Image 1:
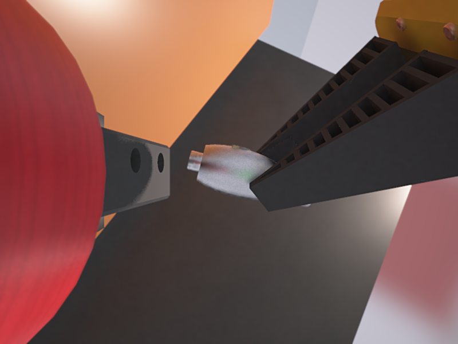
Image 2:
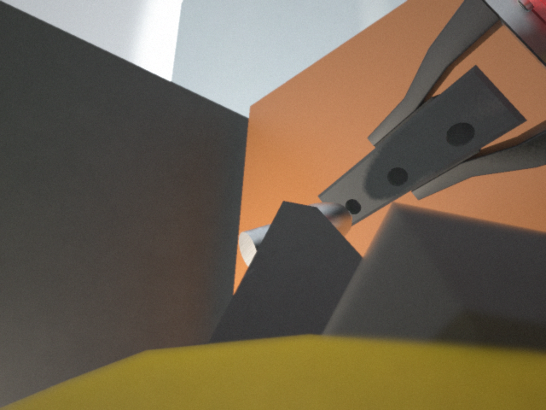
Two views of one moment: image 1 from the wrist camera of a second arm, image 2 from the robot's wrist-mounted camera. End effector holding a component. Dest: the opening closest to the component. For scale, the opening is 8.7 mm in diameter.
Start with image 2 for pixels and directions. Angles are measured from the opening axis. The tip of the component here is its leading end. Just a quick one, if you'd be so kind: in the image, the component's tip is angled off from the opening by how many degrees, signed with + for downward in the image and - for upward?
+2°
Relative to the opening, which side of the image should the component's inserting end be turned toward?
Left
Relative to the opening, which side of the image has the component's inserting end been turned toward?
Right
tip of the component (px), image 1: [189, 159]
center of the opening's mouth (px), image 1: [160, 162]
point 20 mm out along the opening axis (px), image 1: [206, 162]
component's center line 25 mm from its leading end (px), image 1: [245, 174]
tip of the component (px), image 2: [345, 216]
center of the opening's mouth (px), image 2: [352, 206]
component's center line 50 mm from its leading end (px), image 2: [258, 247]
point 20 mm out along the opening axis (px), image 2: [336, 221]
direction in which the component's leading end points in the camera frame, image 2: [0.82, -0.23, 0.53]
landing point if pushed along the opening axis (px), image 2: [355, 208]
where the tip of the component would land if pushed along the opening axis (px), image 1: [160, 159]
